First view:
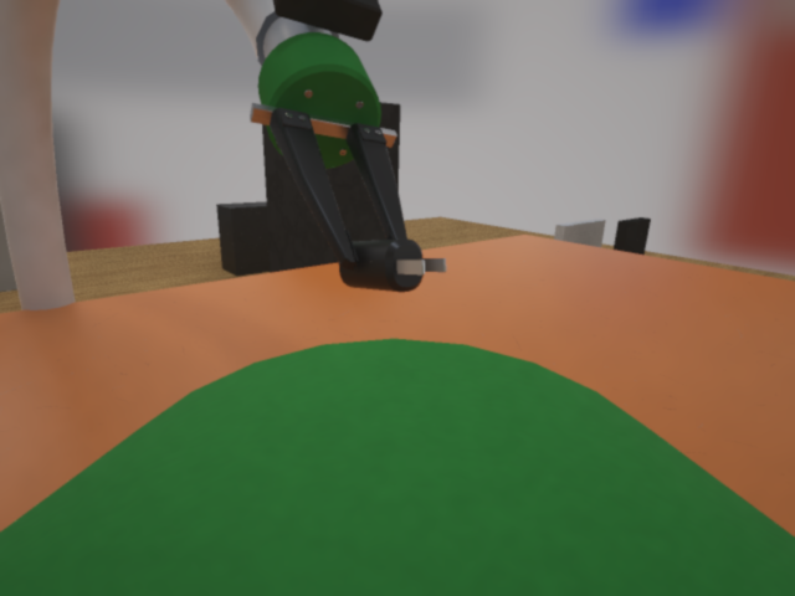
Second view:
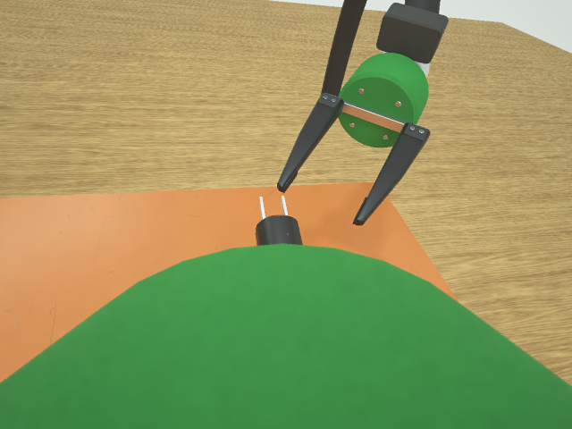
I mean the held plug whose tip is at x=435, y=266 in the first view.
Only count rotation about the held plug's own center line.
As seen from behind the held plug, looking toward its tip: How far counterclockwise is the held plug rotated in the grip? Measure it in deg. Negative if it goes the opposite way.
-7
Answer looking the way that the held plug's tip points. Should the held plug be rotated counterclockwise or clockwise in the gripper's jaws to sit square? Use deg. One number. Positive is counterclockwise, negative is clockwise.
7
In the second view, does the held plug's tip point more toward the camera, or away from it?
Away
